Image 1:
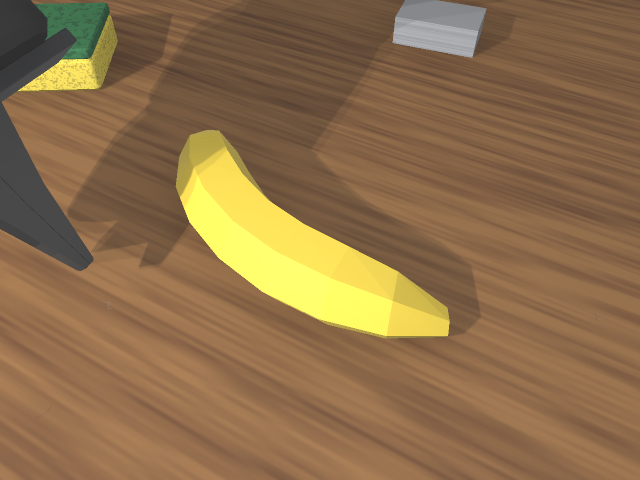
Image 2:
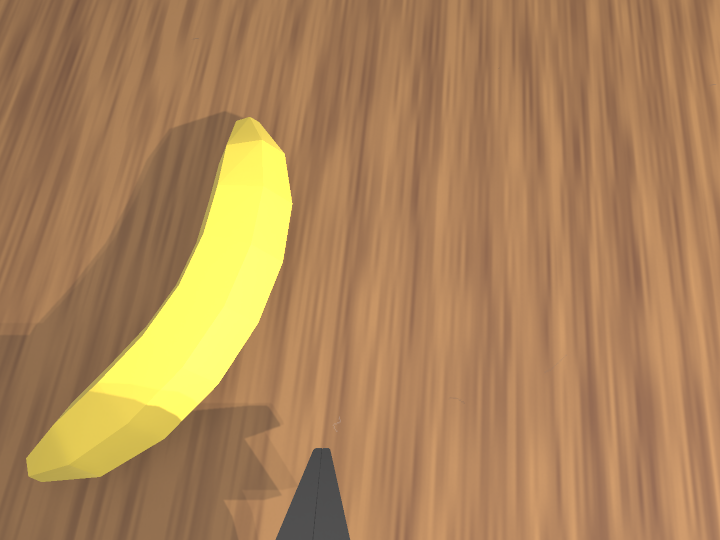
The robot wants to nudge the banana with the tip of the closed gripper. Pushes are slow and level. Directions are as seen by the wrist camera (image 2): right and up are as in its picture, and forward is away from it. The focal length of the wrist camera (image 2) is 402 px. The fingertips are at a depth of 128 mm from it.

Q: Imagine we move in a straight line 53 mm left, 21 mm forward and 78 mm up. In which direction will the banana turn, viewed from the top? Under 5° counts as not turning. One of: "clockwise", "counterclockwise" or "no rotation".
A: counterclockwise
